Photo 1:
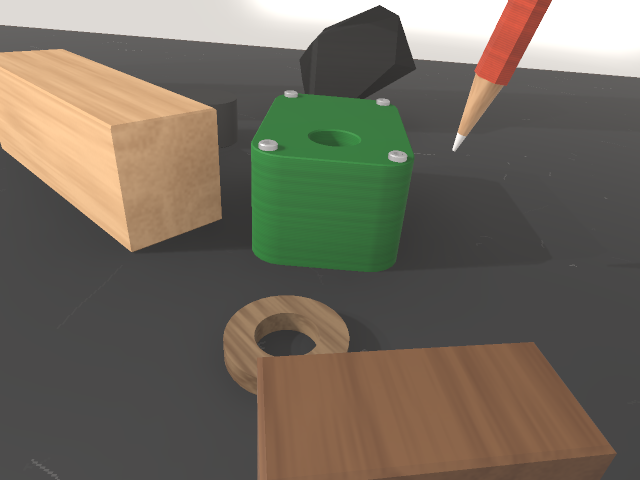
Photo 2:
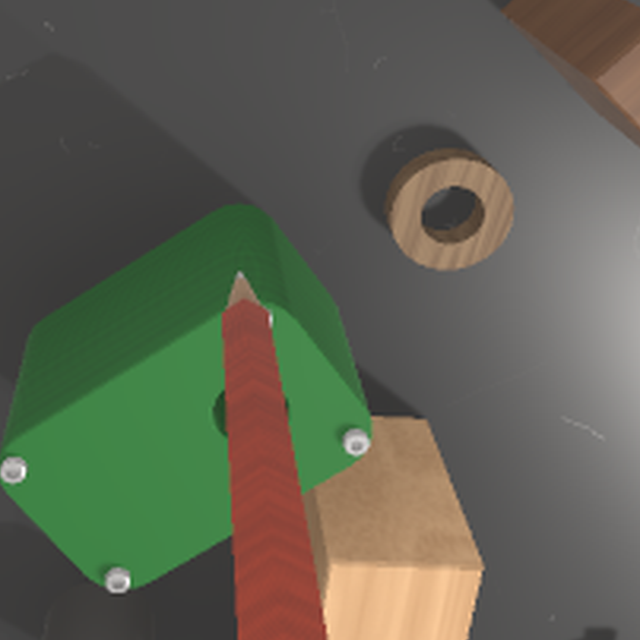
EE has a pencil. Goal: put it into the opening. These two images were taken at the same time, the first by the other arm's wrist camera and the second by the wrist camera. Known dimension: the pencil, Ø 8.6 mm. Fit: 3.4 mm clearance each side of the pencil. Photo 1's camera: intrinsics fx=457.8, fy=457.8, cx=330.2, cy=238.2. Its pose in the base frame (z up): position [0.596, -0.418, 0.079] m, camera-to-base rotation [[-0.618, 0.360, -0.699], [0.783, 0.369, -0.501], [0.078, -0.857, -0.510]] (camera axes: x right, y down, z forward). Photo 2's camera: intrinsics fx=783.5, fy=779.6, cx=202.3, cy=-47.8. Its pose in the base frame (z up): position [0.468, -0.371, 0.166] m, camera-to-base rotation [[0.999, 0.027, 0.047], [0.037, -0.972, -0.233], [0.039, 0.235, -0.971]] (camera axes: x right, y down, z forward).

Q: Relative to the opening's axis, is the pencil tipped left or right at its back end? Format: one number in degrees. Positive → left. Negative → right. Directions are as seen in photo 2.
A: 1

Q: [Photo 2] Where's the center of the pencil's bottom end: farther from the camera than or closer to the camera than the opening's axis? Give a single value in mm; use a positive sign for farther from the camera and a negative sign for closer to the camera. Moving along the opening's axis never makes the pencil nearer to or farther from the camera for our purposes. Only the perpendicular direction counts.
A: -36.3

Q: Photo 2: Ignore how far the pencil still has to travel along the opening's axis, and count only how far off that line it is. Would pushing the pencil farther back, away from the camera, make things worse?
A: No

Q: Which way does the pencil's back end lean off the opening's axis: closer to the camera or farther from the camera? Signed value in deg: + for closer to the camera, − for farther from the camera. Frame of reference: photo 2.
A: 14

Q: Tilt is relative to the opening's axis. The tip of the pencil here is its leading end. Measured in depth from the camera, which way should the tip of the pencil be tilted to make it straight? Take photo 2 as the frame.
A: Toward the camera
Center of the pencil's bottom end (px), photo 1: (453, 150)
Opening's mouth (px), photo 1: (334, 137)
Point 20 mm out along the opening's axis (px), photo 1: (340, 68)
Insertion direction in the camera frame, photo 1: [-0.08, 0.86, 0.51]
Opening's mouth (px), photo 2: (250, 414)
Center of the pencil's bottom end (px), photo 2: (239, 273)
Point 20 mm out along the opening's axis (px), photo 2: (261, 505)
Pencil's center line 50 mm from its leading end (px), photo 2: (259, 444)
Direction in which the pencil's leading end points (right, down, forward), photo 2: [0.00, 0.00, 1.00]
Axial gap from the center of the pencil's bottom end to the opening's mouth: 5.1 mm
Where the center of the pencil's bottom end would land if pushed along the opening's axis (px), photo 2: (237, 256)
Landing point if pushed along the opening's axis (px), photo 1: (449, 168)
